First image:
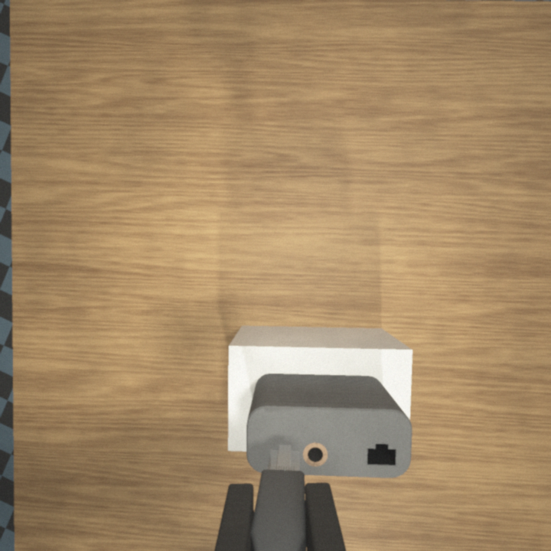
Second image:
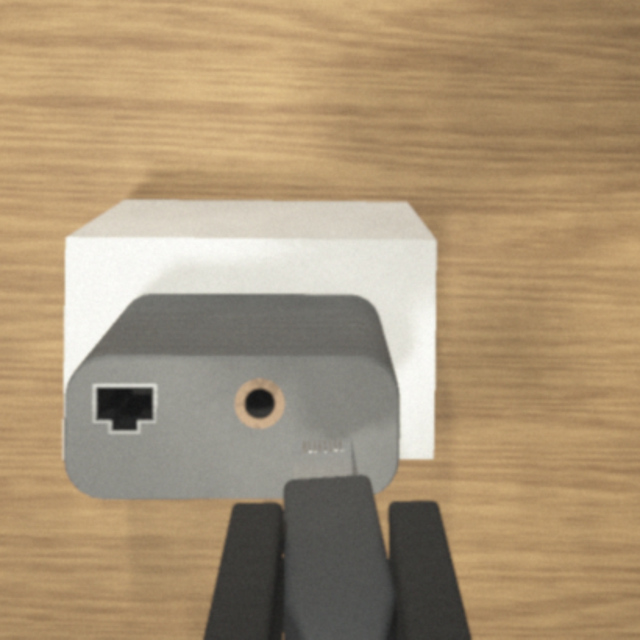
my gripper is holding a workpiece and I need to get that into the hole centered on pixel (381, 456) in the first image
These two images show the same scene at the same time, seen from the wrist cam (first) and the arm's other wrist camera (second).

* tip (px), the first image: (285, 457)
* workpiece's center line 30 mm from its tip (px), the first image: (280, 523)
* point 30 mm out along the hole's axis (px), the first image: (410, 516)
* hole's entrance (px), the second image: (124, 403)
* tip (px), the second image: (321, 456)
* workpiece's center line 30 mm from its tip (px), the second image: (335, 582)
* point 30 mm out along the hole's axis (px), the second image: (67, 502)
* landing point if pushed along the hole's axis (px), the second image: (321, 426)
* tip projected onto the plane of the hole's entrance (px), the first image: (285, 442)
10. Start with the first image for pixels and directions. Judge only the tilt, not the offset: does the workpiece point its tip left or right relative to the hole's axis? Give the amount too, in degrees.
right, 3°
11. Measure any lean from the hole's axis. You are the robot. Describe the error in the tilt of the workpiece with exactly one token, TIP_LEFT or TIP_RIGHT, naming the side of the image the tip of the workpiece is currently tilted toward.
TIP_RIGHT
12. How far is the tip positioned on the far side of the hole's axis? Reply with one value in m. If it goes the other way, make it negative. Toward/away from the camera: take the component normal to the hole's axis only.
-0.0157
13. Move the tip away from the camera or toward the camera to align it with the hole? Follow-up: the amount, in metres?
away, 0.0157 m
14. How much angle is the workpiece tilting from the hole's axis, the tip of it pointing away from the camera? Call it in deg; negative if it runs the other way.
1
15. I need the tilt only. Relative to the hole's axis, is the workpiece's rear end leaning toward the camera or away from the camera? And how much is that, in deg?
toward, 1°
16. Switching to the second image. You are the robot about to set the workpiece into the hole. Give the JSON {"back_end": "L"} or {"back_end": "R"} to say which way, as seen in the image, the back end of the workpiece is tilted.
{"back_end": "R"}
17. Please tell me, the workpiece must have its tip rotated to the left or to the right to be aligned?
To the right.
